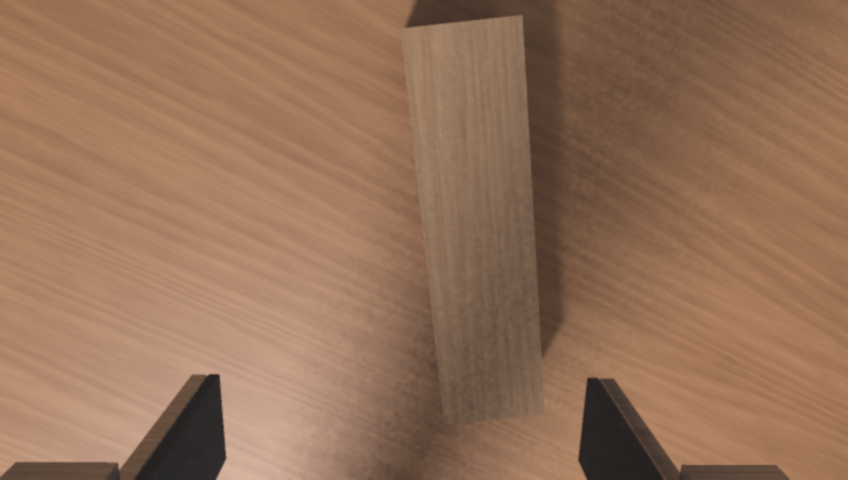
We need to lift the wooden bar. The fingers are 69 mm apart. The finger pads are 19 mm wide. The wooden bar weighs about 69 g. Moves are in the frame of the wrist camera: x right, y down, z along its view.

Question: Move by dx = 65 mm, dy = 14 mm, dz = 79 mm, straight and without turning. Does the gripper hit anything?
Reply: No

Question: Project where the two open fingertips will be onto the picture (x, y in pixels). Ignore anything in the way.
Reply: (505, 385) and (710, 386)

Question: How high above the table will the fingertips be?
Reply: 34 mm

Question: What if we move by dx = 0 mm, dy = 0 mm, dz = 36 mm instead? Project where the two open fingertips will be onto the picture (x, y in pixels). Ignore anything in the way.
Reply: (274, 372) and (542, 374)

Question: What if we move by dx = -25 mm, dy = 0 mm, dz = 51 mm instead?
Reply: (200, 359) and (444, 361)

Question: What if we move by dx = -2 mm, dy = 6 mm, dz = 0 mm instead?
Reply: (215, 445) and (573, 447)

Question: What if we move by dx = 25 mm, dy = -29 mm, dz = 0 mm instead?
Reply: (355, 266) and (710, 271)

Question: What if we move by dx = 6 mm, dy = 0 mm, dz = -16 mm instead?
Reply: (225, 447) and (644, 449)

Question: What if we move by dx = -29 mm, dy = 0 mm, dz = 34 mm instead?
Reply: (158, 373) and (431, 376)
